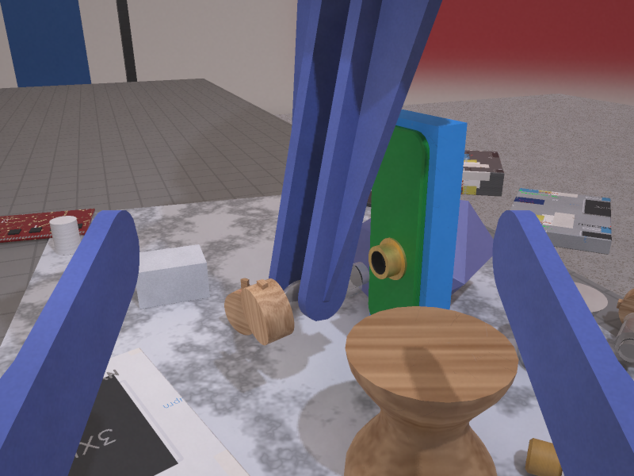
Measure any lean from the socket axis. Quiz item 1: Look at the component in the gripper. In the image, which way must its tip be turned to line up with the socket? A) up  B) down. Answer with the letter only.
B

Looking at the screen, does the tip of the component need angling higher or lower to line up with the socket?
Lower

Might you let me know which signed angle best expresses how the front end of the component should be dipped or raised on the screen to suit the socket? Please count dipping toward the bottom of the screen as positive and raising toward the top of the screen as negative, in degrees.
+6°

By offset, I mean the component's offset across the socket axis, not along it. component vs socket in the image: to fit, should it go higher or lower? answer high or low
high

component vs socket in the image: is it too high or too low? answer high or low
low

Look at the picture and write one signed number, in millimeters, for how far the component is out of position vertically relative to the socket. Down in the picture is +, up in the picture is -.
+2.1 mm

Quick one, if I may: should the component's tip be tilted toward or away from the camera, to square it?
Away
